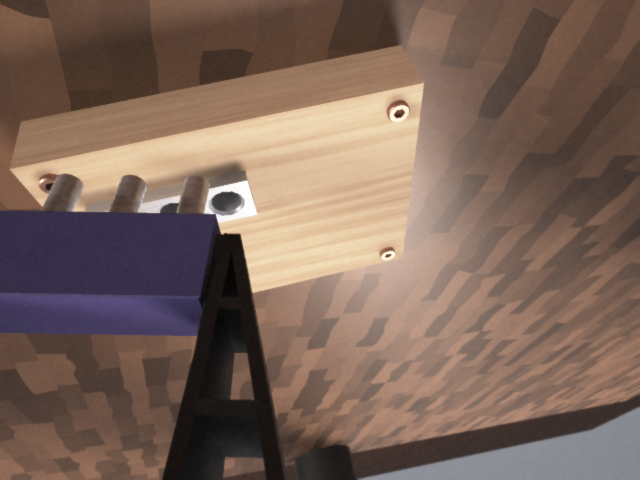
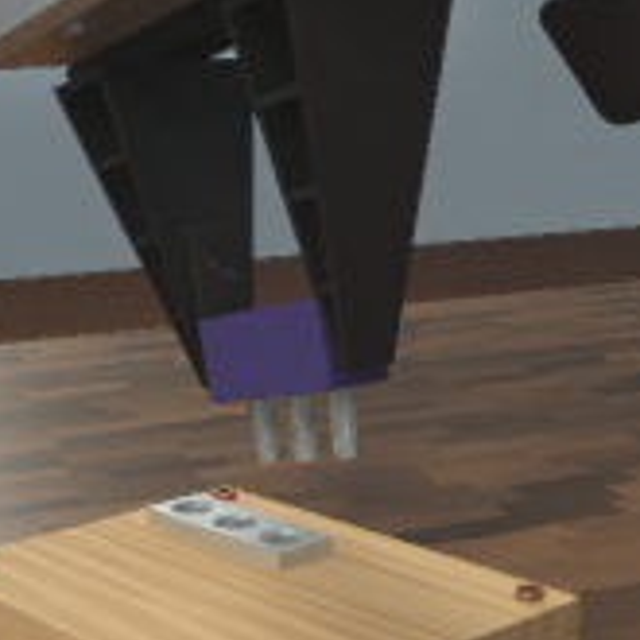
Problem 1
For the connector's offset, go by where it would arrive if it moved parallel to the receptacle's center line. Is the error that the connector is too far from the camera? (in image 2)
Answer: Yes
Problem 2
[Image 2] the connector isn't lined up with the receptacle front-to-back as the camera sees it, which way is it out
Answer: back, away from the camera
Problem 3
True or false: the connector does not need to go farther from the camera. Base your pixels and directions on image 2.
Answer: True
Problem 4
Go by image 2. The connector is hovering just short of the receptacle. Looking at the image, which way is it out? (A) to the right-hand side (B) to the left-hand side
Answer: A
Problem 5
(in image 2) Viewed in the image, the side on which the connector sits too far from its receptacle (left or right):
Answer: Right
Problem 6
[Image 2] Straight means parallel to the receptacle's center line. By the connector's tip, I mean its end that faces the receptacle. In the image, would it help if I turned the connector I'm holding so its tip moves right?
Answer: No
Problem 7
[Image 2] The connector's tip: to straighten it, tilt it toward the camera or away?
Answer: Away, by 11°.
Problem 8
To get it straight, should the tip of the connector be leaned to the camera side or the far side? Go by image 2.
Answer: Lean it 11° to the far side.
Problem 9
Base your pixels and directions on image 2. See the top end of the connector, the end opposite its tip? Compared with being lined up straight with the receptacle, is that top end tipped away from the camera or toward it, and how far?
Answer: Away from the camera, 11 degrees.
